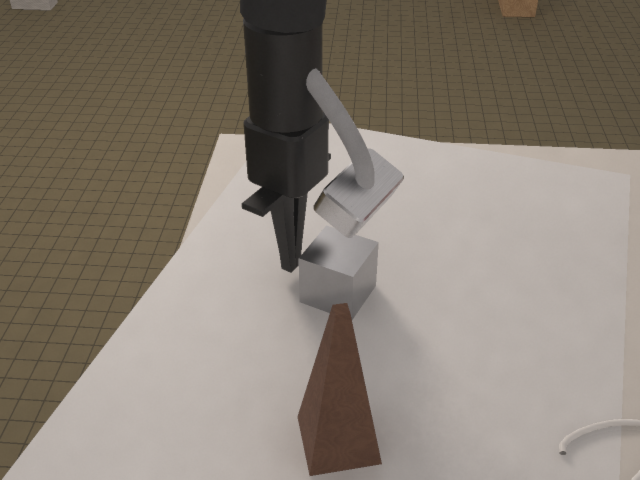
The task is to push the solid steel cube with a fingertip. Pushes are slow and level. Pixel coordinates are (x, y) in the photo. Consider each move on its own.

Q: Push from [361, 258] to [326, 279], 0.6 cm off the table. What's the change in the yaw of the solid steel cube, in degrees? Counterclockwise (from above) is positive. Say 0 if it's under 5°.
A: 27

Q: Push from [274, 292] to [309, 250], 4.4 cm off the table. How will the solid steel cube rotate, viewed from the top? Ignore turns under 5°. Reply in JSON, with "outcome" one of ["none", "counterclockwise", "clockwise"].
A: {"outcome": "clockwise"}

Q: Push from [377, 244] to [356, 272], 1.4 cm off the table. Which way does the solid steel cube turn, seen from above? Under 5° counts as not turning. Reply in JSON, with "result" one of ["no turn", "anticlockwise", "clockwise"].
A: {"result": "clockwise"}

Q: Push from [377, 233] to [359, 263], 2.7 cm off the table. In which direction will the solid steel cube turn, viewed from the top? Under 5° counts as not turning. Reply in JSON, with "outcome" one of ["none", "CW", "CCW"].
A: {"outcome": "CW"}

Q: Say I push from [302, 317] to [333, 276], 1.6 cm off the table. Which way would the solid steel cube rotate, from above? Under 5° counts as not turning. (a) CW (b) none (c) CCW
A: a

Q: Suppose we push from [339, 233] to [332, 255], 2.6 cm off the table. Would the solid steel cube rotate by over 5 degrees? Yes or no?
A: Yes

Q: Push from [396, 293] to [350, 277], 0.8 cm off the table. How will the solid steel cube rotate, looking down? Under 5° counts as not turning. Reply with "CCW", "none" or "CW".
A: CCW

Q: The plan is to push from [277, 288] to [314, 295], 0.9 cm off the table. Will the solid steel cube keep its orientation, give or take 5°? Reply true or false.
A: false
